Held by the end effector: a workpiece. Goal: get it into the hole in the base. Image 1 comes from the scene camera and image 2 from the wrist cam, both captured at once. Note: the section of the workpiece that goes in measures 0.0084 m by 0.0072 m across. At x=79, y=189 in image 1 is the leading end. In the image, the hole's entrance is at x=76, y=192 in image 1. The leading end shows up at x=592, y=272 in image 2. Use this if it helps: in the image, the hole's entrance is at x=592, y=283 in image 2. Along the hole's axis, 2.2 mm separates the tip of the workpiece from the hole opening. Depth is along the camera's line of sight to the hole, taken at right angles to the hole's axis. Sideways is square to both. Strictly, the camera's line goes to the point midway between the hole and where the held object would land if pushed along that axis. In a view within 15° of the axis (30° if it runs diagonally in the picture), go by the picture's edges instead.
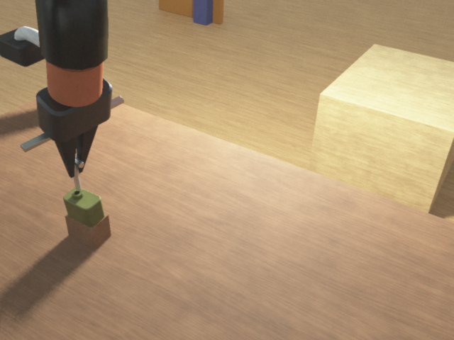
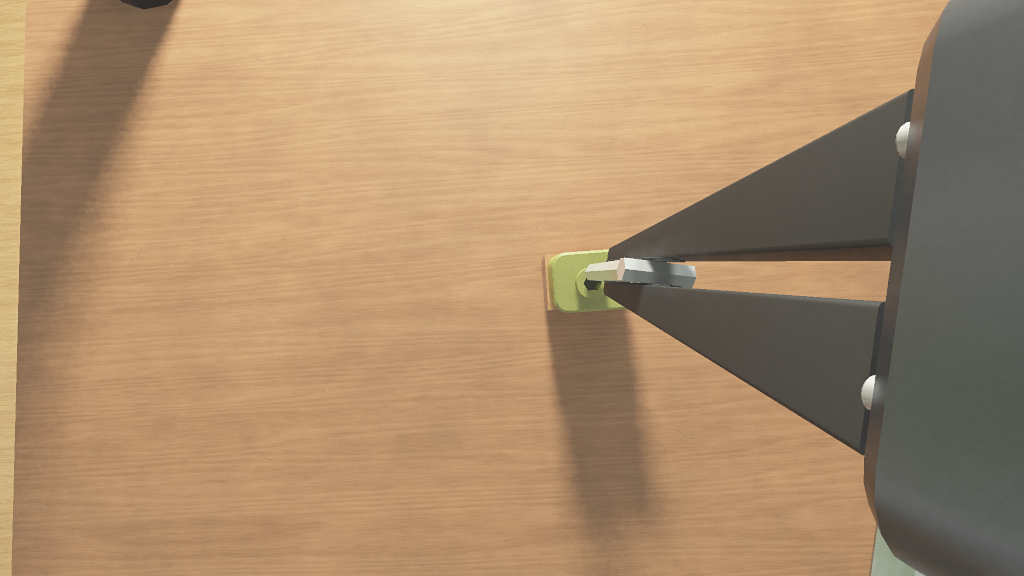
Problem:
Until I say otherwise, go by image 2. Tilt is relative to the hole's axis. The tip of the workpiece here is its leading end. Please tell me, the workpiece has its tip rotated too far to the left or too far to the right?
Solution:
Too far to the left.
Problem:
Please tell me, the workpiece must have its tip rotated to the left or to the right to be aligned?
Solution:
To the right.
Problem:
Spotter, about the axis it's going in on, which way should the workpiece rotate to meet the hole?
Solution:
Counterclockwise
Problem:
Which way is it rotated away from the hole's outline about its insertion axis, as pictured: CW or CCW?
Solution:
CW
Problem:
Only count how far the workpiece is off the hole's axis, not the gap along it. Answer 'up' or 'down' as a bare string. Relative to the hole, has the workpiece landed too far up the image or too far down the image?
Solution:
up
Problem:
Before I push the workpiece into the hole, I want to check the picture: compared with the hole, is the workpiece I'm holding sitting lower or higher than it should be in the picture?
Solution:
higher
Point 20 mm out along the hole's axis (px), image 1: x=73, y=181
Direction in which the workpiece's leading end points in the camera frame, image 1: [-0.03, 0.75, 0.66]
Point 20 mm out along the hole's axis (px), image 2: x=601, y=284
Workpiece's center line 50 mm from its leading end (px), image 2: x=629, y=270
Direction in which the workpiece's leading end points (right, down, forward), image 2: [-0.04, -0.03, 1.00]
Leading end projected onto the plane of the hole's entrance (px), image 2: x=592, y=272
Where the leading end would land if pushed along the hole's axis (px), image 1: x=79, y=190
